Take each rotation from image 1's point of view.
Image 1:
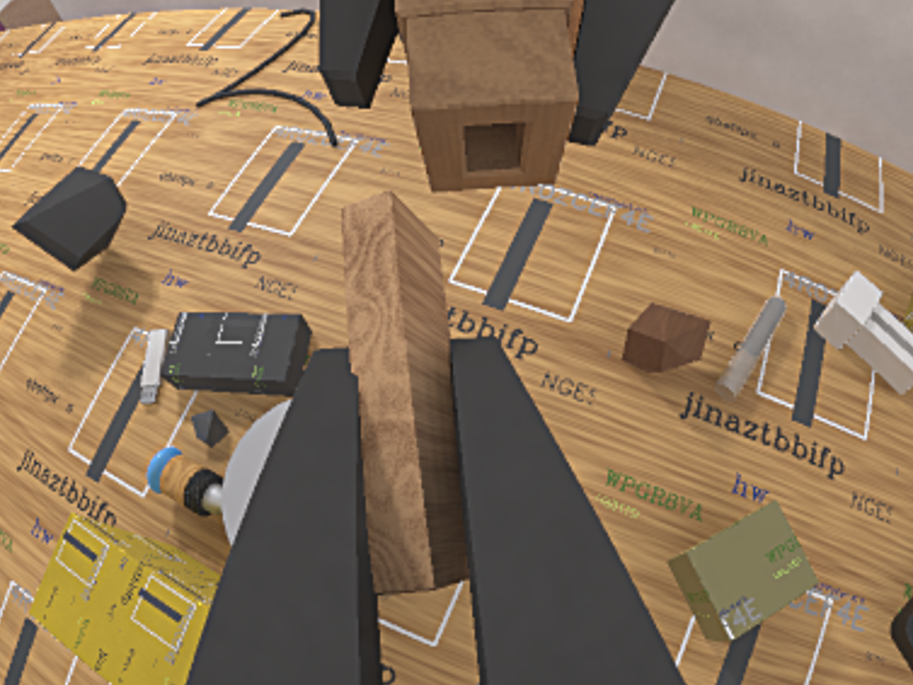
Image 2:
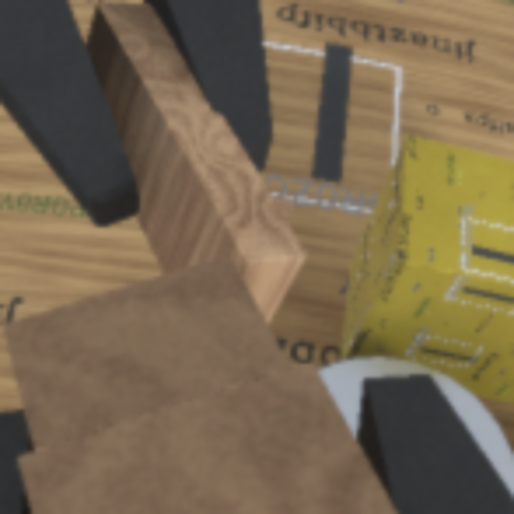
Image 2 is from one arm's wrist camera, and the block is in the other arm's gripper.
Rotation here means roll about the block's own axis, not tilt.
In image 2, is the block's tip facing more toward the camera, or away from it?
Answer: Toward
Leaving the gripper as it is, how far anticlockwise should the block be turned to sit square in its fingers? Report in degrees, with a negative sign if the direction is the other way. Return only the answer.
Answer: -23.3
